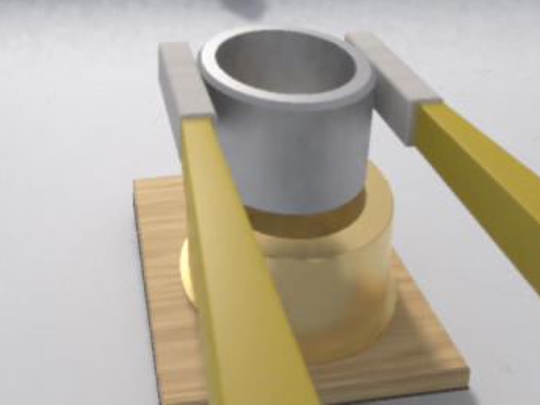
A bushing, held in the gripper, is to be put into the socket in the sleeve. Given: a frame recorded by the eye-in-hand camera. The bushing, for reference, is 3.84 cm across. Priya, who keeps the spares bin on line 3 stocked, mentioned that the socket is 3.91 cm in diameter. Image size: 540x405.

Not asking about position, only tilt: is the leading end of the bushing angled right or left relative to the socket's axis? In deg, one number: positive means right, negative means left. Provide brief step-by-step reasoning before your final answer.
Leading end at [278, 156]
20 mm back along its center line: [282, 79]
If it were straight, that would be at [279, 79]
The difference has a component of 3.8 px right
At about 4.63 px/mm, that's 3.8 / 4.63 = 0.8 mm
Its back end leans asin(0.8 / 20) = 2° that way, so its leading end points left
So: -2
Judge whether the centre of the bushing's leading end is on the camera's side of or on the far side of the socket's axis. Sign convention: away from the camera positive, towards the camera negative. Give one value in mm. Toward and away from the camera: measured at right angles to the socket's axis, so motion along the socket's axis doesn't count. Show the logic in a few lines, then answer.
Leading end at [278, 156], socket at [285, 182]
Gap along the axis ≈ 16.5 mm
Pushed straight in, it lands at [277, 215]
Its miss has a component of 33.7 px towards the camera
Scale that way ≈ 2.72 px/mm
Offset = 33.7 / 2.72 = 12.4 mm
So: -12.4
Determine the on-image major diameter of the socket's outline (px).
158 px
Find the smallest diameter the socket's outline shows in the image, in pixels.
99 px
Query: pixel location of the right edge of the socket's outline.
[366, 190]
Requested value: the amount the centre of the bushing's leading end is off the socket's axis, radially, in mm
12.5 mm
